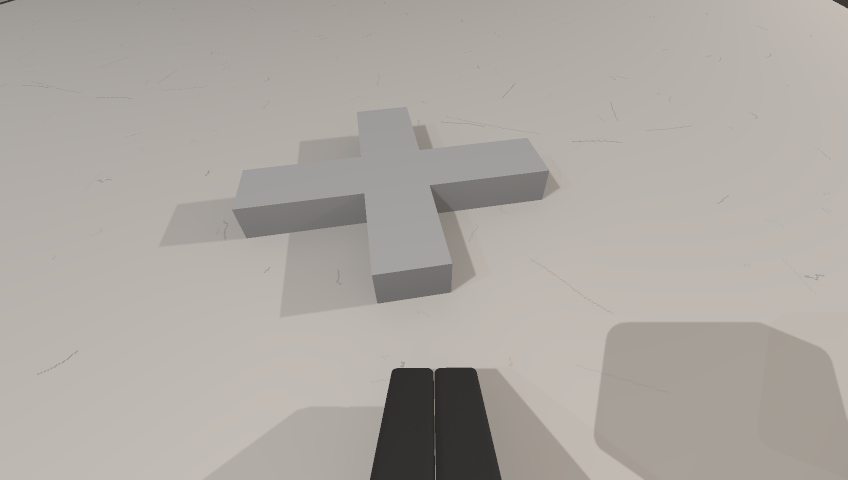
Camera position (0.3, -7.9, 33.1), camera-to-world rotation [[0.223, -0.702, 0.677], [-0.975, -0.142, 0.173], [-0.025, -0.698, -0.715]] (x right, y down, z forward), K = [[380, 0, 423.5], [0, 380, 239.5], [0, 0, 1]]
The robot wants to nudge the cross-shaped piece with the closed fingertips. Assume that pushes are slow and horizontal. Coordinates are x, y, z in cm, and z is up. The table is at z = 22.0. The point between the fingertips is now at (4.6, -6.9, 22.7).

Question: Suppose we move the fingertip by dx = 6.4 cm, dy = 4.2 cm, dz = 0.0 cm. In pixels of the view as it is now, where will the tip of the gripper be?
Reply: (366, 217)

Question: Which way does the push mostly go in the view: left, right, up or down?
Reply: up

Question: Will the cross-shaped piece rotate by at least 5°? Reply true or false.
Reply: true

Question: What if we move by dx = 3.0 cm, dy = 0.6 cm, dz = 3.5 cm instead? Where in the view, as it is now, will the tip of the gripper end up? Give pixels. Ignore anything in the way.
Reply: (433, 220)
